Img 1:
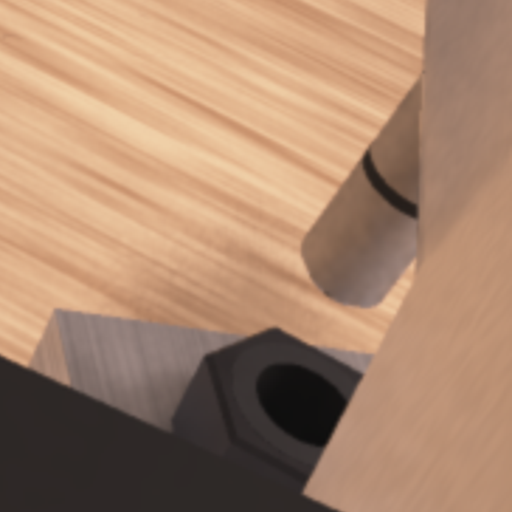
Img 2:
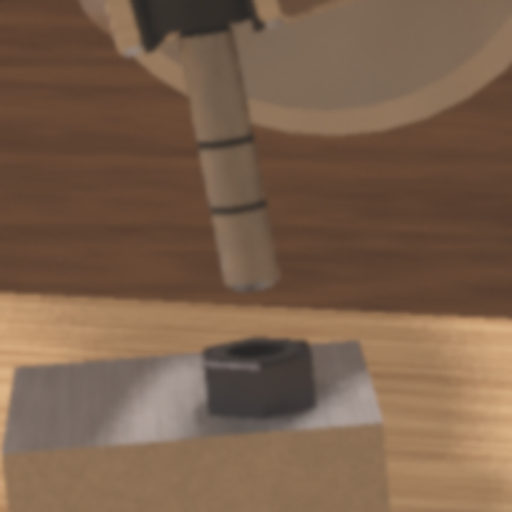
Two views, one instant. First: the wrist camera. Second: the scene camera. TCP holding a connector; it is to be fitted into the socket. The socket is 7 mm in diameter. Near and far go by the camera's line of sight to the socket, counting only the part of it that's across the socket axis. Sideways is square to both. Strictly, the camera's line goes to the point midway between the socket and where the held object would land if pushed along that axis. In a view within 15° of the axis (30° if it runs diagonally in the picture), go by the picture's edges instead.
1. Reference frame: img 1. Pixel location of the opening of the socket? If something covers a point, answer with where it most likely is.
(304, 404)

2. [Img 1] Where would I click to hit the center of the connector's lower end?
(336, 278)

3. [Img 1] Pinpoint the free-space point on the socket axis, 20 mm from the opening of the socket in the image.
(432, 174)

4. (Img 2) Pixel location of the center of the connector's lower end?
(254, 287)

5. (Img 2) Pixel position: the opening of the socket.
(256, 350)

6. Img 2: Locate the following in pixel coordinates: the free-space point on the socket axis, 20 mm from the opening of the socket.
(239, 181)

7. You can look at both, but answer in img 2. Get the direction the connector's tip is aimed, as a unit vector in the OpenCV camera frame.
[0.13, 0.94, 0.32]

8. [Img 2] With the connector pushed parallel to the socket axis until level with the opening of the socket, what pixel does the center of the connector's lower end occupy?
(261, 356)

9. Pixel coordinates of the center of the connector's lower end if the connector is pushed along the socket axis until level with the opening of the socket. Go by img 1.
(287, 369)

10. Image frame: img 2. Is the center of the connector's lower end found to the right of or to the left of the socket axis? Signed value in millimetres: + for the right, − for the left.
+0.5

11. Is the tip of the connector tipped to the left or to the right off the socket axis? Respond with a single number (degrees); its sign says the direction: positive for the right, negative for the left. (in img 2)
+5

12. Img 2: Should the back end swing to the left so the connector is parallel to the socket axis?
No

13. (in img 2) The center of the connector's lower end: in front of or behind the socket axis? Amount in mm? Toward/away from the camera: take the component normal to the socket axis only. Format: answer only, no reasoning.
In front, 3.0 mm

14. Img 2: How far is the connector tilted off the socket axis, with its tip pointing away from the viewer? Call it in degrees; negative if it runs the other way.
-4

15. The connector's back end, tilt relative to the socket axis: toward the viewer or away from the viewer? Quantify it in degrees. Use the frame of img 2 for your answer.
Away, 4°
